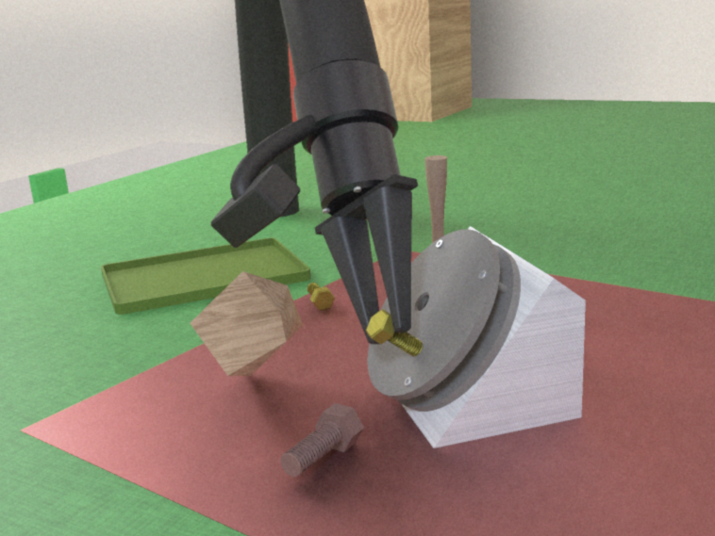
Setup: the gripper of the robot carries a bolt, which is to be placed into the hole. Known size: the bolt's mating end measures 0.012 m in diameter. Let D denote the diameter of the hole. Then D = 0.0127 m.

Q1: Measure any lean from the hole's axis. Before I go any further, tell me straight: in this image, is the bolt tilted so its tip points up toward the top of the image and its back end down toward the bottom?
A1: No

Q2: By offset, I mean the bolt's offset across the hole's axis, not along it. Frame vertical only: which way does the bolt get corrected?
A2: Toward the top

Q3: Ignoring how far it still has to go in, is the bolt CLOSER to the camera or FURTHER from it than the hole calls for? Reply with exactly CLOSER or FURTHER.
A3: CLOSER

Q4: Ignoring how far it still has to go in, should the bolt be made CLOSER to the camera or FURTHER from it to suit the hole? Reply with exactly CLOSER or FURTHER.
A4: FURTHER
